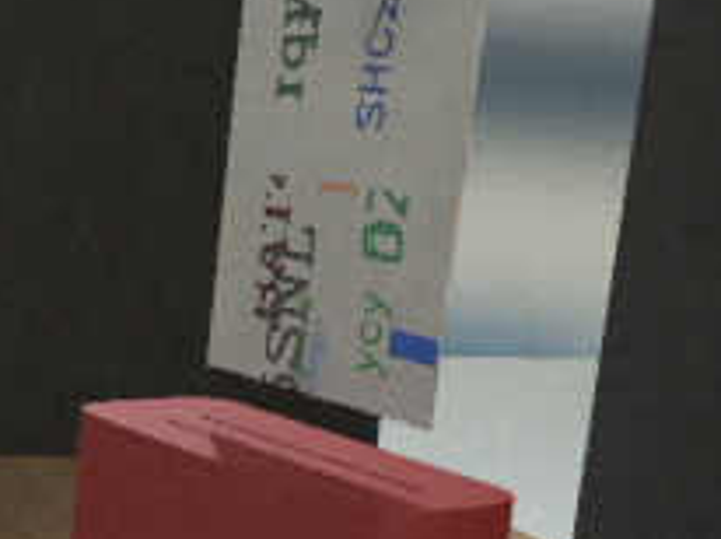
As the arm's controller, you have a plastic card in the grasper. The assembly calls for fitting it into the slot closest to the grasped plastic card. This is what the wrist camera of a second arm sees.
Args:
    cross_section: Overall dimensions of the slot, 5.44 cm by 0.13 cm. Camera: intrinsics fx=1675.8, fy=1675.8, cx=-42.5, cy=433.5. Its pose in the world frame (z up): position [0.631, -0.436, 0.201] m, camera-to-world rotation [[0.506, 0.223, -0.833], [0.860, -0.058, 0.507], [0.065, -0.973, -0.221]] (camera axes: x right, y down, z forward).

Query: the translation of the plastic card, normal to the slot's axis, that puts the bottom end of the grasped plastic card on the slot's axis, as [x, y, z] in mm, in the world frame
[0.0, 0.0, 0.0]
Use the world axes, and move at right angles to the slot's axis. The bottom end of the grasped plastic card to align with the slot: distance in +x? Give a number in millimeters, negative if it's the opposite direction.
0
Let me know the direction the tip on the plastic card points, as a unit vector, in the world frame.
[0.00, 0.00, -1.00]
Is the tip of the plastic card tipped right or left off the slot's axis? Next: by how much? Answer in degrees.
0°
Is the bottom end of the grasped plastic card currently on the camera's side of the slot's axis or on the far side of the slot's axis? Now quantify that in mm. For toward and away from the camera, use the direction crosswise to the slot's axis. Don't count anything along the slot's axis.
Can't tell exactly from this view: somewhere between 6 mm to the camera's side and 6 mm to the far side. A closer look or another angle would help.
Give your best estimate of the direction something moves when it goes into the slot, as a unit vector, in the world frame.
[0.00, 0.00, -1.00]
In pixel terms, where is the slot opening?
(303, 450)
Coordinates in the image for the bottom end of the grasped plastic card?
(310, 394)
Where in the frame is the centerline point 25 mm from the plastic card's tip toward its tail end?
(327, 246)
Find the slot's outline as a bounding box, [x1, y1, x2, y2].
[203, 417, 419, 489]
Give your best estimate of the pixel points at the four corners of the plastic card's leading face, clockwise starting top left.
(211, 366), (215, 365), (424, 428), (420, 428)
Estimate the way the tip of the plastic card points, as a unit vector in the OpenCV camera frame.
[-0.07, 0.97, 0.22]
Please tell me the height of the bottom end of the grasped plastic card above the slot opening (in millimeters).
10
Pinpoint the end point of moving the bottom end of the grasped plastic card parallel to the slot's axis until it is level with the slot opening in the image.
(303, 450)
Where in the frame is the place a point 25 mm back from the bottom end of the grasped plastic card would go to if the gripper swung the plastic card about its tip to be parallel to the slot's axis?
(327, 246)
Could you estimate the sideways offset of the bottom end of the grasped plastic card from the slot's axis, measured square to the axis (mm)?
0
